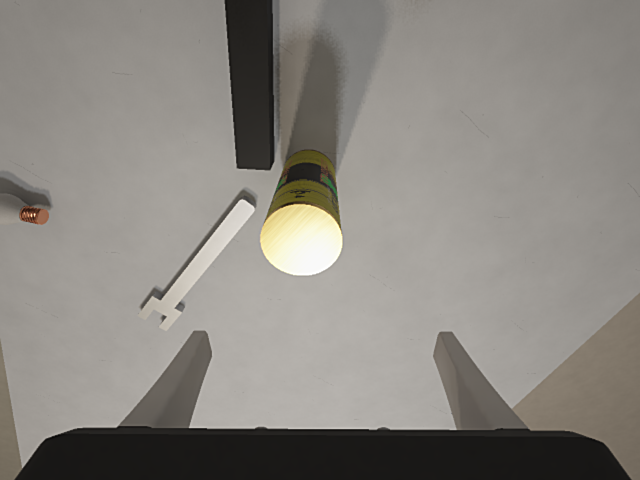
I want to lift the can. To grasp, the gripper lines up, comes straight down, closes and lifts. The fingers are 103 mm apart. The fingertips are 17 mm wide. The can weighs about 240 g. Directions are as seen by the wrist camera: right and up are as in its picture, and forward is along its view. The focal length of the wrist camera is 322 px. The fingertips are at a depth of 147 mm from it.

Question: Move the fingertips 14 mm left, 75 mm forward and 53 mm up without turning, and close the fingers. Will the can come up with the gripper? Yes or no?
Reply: Yes

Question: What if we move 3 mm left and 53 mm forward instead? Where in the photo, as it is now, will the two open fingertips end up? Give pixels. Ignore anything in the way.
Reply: (235, 315) and (400, 316)

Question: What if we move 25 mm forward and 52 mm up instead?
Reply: (225, 231) and (418, 232)

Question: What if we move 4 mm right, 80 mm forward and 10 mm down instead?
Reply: (254, 321) and (400, 321)

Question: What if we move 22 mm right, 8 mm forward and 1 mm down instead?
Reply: (260, 339) and (475, 340)
